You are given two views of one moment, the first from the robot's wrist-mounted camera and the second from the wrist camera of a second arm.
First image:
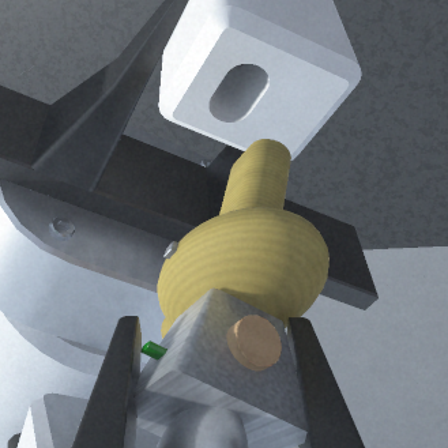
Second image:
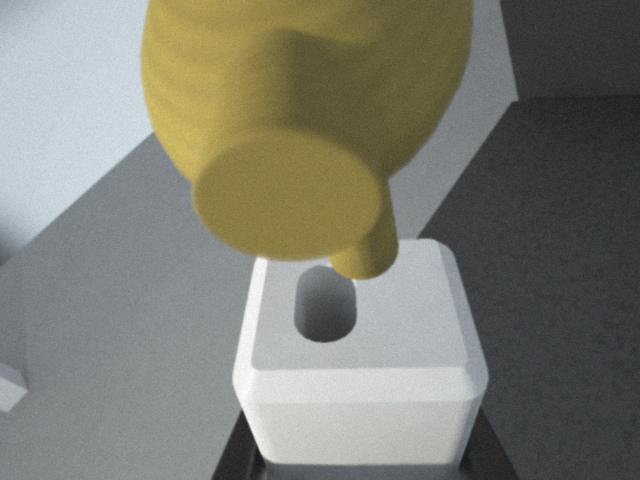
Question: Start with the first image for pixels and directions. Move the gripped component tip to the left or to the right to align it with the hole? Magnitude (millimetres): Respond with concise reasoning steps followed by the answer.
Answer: Tip at (260, 162), hole at (238, 94)
Gap along the axis ≈ 11.6 mm
Pushed straight in, it lands at (254, 113)
Its miss has a component of 13.8 px to the right
Scale that way ≈ 6.55 px/mm
Offset = 13.8 / 6.55 = 2.1 mm
Final answer: Left, 2.1 mm
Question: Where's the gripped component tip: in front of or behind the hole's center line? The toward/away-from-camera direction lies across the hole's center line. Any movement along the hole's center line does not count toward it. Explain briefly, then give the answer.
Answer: The first image: tip at (260, 162), hole at (238, 94)
The second image: tip at (362, 232), hole at (325, 299)
Let g be the gap along the axis, d the offset away from the first image's camera, and s the offset to the right in the first image
s ≈ 2.1 mm
In the first image it looks 9.9 mm out along the axis: 0.57 g + 0.82 d - 0.02 s = 9.9
In the second image it looks 5.6 mm out along the axis: 0.65 g - 0.66 d + 0.38 s = 5.6
Solving: g = 11.5 mm, d = 4.1 mm
Final answer: Behind
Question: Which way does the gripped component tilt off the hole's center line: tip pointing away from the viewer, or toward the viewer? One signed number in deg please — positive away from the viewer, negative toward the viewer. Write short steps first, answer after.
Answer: If it were straight, the gripped component would be seen about 42° from end-on
It's seen about 46° from end-on
Its back end leans 46 - 42 = 4° away from the viewer, so its tip points toward the viewer
Final answer: -4
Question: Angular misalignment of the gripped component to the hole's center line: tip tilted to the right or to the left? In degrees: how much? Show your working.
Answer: Tip at (260, 162)
30 mm back along its center line: (218, 360)
If it were straight, that would be at (286, 356)
The difference has a component of 68.2 px to the left
At about 9.7 px/mm, that's 68.2 / 9.7 = 7.0 mm
Its back end leans asin(7.0 / 30) = 13° that way, so its tip points to the right
Final answer: Right, 13°
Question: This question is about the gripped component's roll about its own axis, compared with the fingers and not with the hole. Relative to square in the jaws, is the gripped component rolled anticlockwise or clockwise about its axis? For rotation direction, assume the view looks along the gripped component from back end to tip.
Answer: Clockwise
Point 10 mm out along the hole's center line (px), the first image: (242, 134)
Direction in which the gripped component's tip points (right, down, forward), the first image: [0.28, -0.68, 0.68]
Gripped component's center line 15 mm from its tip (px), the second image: (323, 87)
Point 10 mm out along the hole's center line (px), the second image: (318, 232)
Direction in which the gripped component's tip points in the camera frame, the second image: [0.24, 0.59, 0.77]
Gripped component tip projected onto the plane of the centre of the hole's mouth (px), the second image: (363, 313)
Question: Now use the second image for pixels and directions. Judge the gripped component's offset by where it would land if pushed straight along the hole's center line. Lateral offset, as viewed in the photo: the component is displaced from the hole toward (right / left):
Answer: Right
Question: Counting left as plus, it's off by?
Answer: -4.0 mm
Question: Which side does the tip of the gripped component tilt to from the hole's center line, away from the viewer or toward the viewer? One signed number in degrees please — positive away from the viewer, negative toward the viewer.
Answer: 10
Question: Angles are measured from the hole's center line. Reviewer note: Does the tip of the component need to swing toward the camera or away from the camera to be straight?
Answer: The tip needs to swing 10° toward the camera.
